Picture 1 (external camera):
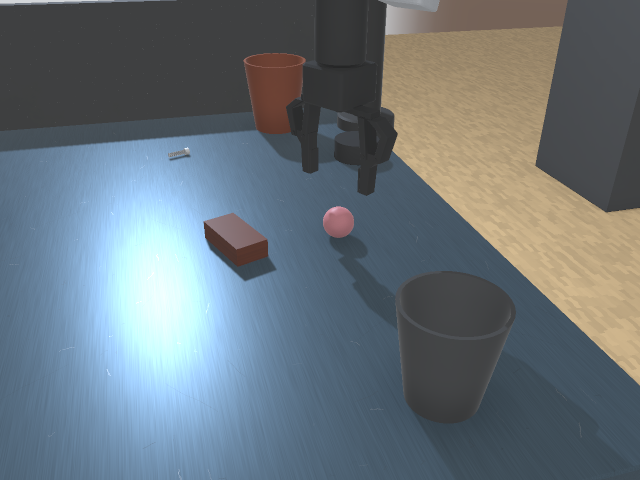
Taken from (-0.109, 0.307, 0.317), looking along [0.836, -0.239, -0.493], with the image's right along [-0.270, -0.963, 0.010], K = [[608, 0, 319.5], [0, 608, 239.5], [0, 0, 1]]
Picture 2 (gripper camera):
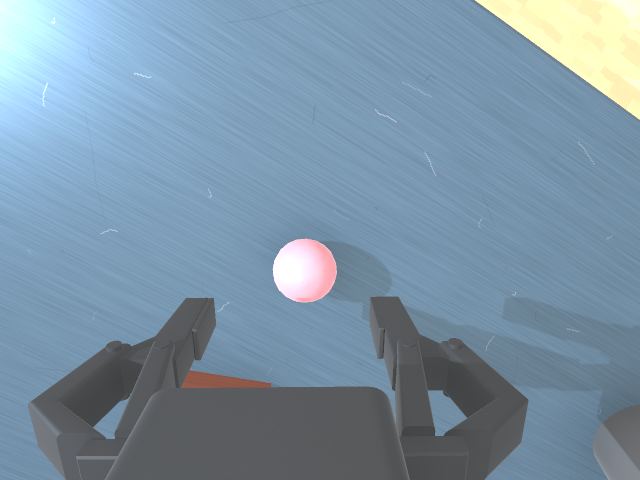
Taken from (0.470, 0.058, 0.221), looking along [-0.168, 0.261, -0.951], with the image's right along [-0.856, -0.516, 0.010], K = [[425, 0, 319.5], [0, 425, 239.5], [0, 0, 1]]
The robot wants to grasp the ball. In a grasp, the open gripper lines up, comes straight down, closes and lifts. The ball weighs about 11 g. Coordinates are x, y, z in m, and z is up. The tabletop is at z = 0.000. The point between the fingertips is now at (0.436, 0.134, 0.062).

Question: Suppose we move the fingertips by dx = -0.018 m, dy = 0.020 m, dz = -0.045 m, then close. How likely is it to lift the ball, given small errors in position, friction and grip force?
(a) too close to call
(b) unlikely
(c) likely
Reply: b
